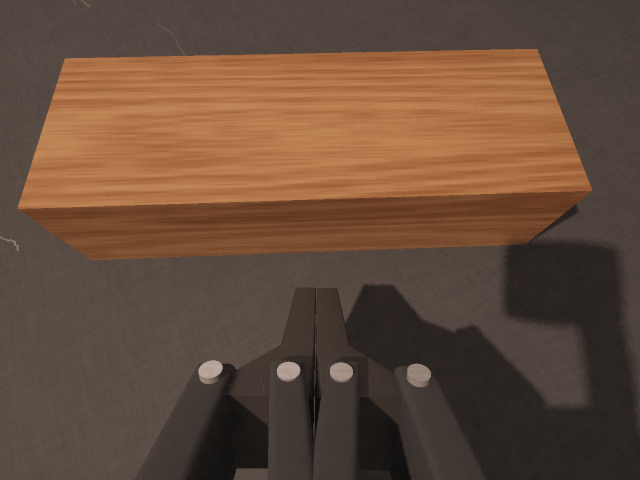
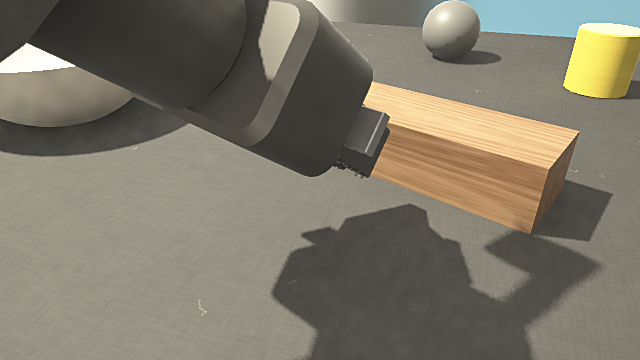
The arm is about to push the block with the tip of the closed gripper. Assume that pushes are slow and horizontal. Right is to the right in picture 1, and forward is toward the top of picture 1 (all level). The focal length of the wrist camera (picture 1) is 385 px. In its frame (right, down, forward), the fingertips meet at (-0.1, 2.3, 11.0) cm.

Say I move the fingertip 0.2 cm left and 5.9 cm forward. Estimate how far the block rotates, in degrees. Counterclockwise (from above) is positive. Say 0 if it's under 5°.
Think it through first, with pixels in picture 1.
The push goes from (315, 320) to (311, 152).
In picture 1, it goes mostly up.
The center of mass is at (308, 156). Projected to the push's height, it's at (308, 133).
The push's line passes through the center of mass.
Pushing up, through the center of mass, slides it with almost no turn.
Answer: 0

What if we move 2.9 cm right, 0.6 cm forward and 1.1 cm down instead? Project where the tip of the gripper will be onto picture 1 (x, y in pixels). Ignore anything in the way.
(406, 309)

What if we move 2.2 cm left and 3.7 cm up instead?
(205, 279)

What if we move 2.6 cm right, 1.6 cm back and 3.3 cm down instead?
(389, 389)

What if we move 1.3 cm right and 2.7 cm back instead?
(364, 424)

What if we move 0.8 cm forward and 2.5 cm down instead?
(315, 312)

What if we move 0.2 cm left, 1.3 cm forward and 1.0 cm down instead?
(310, 287)

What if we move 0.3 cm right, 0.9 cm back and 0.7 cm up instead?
(328, 350)
